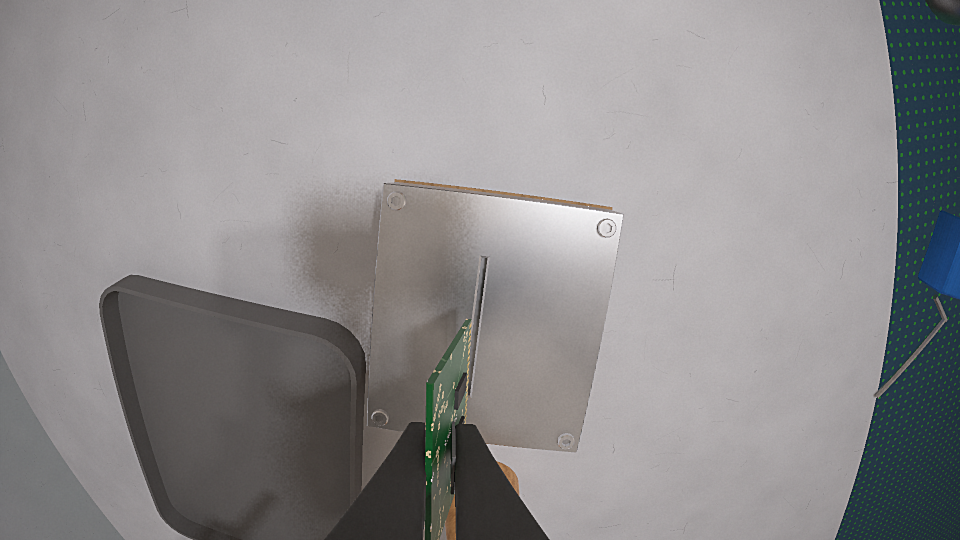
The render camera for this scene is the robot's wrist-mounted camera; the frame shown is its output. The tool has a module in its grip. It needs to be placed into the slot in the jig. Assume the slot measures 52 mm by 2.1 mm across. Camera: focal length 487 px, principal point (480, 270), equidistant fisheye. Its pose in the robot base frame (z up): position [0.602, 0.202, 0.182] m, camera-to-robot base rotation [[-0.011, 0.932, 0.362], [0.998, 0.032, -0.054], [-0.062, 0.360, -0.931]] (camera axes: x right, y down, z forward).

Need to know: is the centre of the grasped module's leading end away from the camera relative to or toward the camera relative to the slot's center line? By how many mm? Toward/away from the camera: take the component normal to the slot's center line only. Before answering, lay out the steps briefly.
Leading end at (464, 397), slot at (475, 330)
Gap along the axis ≈ 27.1 mm
Pushed straight in, it lands at (470, 365)
Its miss has a component of 35.1 px away from the camera
Scale that way ≈ 2.62 px/mm
Offset = 35.1 / 2.62 = 13.4 mm
Final answer: 13.4 mm away

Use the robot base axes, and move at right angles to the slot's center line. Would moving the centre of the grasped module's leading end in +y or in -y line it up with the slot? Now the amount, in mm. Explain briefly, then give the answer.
Move right ≈ -0.2 mm, along [0.13, 0.99, 0.01]
Move away from the camera ≈ -13.4 mm, along [0.98, -0.13, 0.18]
y: -0.2 × 0.99 + -13.4 × -0.13 = 1.5 mm
Final answer: 1.5 mm +y

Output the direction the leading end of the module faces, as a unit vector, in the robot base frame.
[0.18, 0.09, -0.98]

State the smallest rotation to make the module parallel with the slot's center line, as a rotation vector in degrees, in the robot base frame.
[-6, 0, -1]

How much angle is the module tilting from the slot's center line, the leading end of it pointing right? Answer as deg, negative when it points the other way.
6

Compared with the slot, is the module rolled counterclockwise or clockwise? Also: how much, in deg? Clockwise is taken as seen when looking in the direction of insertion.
4° counterclockwise

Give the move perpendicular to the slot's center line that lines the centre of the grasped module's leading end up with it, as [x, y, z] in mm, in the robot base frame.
[-13.1, 1.6, -2.4]

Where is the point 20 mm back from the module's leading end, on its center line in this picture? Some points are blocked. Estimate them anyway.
(452, 429)

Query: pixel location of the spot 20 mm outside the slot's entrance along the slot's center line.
(472, 350)

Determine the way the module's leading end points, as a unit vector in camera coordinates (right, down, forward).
[0.15, -0.18, 0.97]

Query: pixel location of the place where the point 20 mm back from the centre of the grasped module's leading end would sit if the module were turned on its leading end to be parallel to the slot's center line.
(459, 429)

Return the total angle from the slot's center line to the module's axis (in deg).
6
